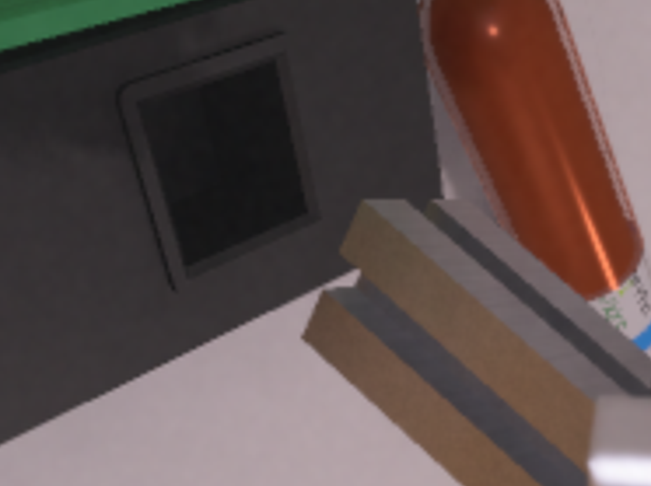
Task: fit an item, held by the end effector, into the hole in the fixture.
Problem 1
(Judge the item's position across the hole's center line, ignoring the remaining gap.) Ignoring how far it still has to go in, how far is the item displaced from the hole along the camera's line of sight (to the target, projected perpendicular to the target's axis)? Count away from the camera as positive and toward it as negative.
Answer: +4.1 mm
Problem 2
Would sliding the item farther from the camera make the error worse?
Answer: Yes
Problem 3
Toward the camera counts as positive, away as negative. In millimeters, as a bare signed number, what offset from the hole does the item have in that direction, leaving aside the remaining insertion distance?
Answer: -4.1
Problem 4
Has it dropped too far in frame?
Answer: Yes
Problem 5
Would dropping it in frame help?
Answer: No
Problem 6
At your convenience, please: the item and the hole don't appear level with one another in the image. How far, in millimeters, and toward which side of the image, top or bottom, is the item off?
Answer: Toward the bottom, 5.7 mm
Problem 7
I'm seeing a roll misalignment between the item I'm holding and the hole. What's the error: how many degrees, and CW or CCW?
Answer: 22° CW
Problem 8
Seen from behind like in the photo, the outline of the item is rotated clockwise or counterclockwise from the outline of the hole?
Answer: clockwise
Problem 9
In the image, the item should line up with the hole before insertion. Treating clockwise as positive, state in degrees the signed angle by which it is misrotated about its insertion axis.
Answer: +22°
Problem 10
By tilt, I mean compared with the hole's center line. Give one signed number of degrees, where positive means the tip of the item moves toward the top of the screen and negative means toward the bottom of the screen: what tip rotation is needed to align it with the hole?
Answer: -20
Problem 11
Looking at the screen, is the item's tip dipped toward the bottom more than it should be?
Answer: No
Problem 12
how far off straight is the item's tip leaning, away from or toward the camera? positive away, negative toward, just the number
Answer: -12°
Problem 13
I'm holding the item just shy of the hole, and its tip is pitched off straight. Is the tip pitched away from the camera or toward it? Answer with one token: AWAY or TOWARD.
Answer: TOWARD
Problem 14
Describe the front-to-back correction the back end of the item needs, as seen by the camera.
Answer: Leaning toward the camera
